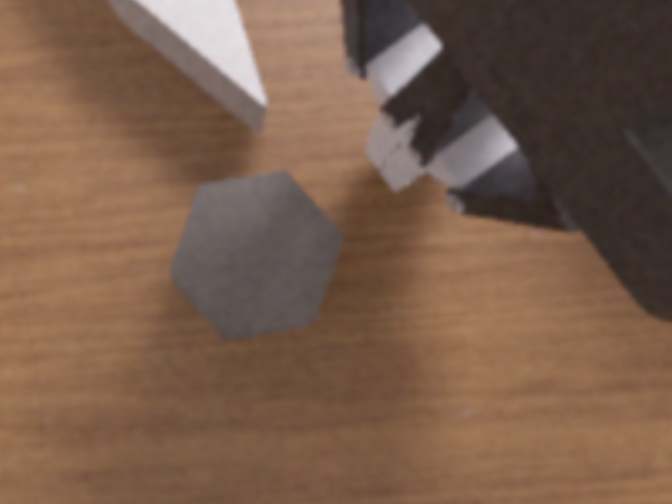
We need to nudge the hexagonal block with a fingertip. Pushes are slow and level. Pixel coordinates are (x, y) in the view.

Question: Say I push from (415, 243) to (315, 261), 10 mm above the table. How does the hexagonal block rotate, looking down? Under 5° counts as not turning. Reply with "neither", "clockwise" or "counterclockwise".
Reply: neither
